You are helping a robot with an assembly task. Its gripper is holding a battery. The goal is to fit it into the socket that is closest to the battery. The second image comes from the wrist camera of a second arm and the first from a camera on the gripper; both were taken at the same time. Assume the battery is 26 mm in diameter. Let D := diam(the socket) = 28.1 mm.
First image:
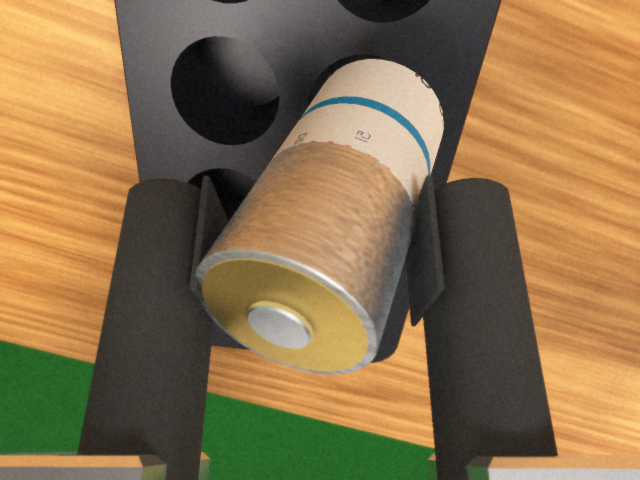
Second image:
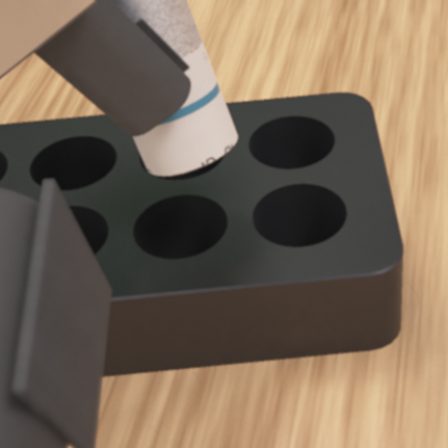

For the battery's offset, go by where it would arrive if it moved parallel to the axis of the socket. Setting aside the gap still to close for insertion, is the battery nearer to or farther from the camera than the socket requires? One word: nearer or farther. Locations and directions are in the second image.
nearer
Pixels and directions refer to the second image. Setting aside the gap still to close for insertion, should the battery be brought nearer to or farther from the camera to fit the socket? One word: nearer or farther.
farther
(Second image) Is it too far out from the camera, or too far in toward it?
Too far in toward the camera, 2.8 mm.
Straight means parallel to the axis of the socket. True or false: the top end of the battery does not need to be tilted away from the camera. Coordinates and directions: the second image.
True
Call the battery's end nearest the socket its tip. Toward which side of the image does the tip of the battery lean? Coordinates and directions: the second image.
Right
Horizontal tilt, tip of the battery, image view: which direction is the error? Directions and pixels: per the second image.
Right
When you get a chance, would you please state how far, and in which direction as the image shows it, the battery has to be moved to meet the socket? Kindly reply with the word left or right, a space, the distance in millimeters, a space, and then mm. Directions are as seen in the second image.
left 7.6 mm
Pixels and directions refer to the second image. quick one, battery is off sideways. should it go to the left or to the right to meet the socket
to the left
